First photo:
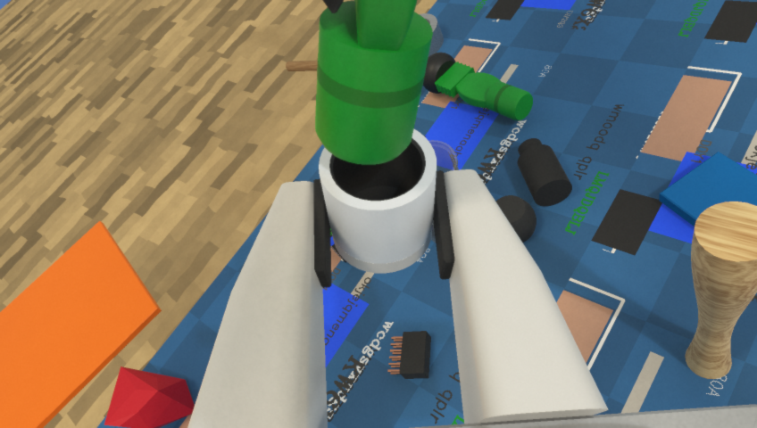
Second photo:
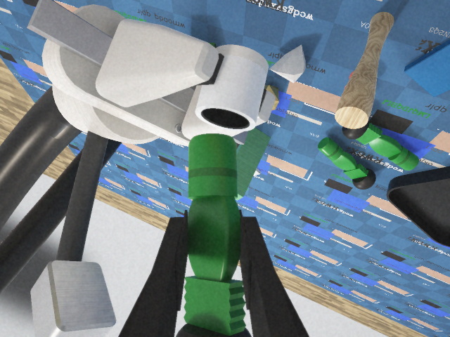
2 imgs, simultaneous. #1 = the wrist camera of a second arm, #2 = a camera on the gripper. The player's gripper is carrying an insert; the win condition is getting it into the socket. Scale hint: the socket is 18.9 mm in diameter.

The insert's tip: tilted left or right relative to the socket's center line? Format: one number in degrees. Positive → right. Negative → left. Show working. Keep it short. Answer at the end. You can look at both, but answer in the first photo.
Tip at [363, 137]
20 mm back along its center line: [374, 40]
If it were straight, that would be at [354, 52]
The difference has a component of 20.9 px right
At about 6.06 px/mm, that's 20.9 / 6.06 = 3.4 mm
Its tail end leans asin(3.4 / 20) = 10° that way, so its tip points left
So: -10
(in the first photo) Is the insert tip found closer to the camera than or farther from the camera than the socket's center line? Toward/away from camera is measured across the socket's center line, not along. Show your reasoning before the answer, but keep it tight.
The first photo: tip at [363, 137], socket at [377, 162]
The second photo: tip at [212, 139], socket at [225, 119]
Let g be the gap along the axis, d the offset away from the first photo's camera, and s the offset to the right in the first photo
s ≈ -2.5 mm
In the first photo it looks 5.0 mm out along the axis: 0.65 g + 0.76 d + 0.01 s = 5.0
In the second photo it looks 8.8 mm out along the axis: 0.94 g - 0.26 d + 0.22 s = 8.8
Solving: g = 9.5 mm, d = -1.5 mm
So: Closer
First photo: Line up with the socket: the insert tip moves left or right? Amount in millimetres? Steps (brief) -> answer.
Tip at [363, 137], socket at [377, 162]
Gap along the axis ≈ 9.6 mm
Pushed straight in, it lands at [366, 169]
Its miss has a component of 11.8 px left
Scale that way ≈ 4.8 px/mm
Offset = 11.8 / 4.8 = 2.5 mm
So: Right, 2.5 mm
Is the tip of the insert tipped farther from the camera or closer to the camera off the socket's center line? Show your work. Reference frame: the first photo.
Tip at [363, 137]
20 mm back along its center line: [374, 40]
If it were straight, that would be at [354, 52]
The difference has a component of 12.6 px farther from the camera
At about 3.84 px/mm, that's 12.6 / 3.84 = 3.3 mm
Its tail end leans asin(3.3 / 20) = 9° that way, so its tip points closer to the camera
So: Closer
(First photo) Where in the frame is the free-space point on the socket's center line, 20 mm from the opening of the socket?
[372, 89]
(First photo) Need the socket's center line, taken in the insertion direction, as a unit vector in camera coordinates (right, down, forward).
[0.04, 0.58, 0.82]
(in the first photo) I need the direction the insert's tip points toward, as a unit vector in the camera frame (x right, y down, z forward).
[-0.12, 0.71, 0.70]
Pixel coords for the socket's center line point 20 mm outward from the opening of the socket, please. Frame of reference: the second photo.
[213, 167]
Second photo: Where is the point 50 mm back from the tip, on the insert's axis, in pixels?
[213, 273]
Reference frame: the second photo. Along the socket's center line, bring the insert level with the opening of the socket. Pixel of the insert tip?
[218, 117]
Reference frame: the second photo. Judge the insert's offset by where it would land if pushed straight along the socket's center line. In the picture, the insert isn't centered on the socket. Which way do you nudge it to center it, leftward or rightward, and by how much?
Rightward, 2.9 mm
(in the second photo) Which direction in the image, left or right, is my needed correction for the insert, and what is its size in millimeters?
Right, 2.9 mm
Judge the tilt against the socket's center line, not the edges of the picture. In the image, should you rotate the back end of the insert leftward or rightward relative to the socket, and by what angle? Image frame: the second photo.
Leftward, 14°
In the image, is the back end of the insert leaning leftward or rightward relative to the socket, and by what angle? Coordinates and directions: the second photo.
Rightward, 14°
